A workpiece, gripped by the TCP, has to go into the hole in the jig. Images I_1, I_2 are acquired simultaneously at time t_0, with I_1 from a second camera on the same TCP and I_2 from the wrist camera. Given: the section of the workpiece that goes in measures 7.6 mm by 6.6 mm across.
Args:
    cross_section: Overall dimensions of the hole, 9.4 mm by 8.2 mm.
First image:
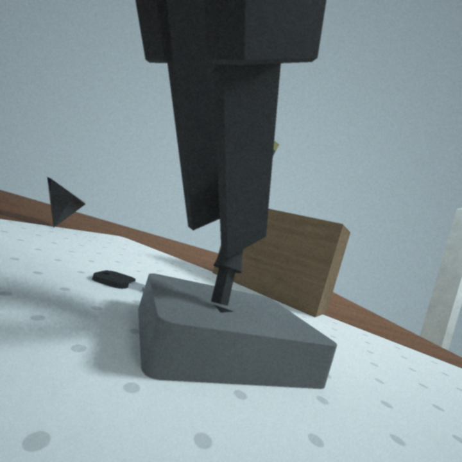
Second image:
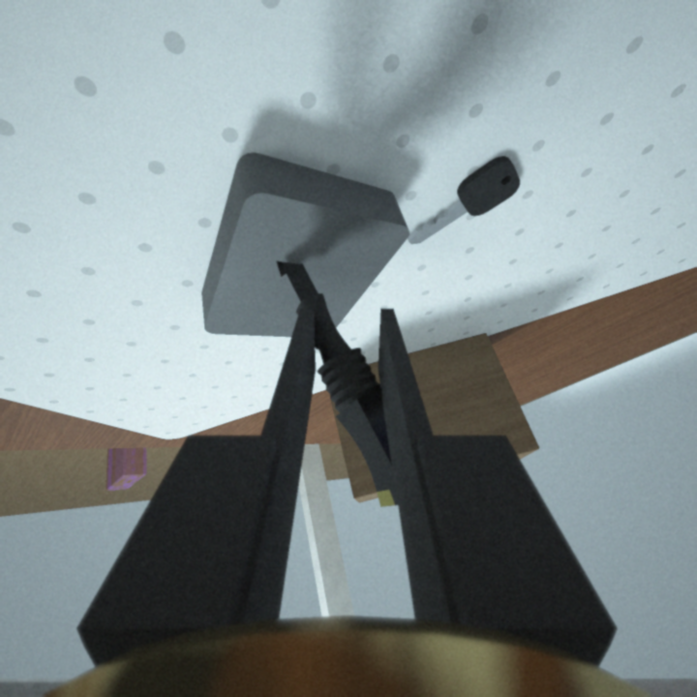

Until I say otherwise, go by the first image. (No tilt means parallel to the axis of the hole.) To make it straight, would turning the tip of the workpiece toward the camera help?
No
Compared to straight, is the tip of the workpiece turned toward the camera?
Yes
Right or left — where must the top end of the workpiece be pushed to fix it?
It must be pushed to the right.
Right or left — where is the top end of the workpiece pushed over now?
It is pushed over to the left.
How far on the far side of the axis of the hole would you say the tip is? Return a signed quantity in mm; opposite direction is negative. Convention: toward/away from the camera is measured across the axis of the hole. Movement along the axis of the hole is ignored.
0.6
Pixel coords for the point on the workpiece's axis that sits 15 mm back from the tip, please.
(227, 269)
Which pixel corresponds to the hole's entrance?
(222, 309)
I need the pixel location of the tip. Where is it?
(219, 303)
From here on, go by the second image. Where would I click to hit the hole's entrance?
(285, 267)
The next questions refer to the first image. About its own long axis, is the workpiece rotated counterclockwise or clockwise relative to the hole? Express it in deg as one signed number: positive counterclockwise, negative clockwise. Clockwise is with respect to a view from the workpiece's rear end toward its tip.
10
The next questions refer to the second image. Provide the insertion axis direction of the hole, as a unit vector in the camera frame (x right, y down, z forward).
[-0.24, -0.87, 0.44]
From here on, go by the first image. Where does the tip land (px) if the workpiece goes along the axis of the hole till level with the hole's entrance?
(218, 307)
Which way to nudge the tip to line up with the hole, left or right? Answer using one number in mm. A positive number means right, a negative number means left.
1.9
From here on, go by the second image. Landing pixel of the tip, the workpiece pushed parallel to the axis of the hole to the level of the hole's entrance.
(290, 265)
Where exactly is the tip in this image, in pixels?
(291, 268)
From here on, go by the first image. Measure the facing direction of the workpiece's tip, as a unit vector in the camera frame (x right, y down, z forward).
[-0.22, 0.93, -0.31]
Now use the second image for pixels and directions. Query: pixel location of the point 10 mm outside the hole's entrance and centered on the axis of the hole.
(290, 289)
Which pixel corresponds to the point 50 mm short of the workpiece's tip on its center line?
(356, 393)
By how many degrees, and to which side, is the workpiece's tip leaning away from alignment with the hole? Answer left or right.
14 degrees, left
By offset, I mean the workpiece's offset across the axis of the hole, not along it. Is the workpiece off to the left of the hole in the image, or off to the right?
It's off to the right.
